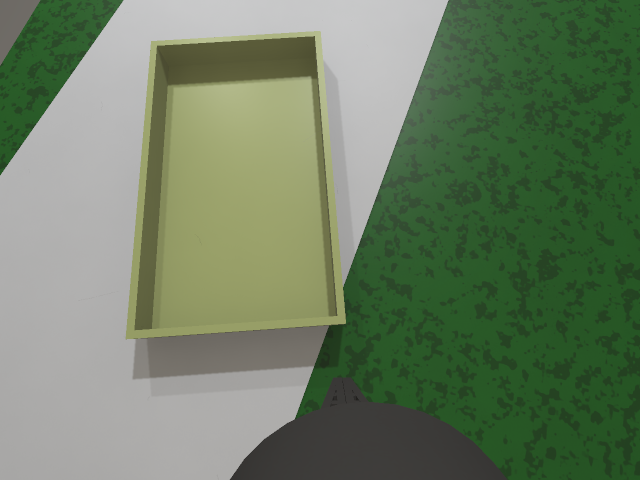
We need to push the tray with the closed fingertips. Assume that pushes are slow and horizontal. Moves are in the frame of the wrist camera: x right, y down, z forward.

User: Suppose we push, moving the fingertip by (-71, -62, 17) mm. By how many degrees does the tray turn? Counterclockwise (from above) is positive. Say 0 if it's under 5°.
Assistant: -15

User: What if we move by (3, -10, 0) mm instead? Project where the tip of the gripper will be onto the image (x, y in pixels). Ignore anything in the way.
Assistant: (347, 364)
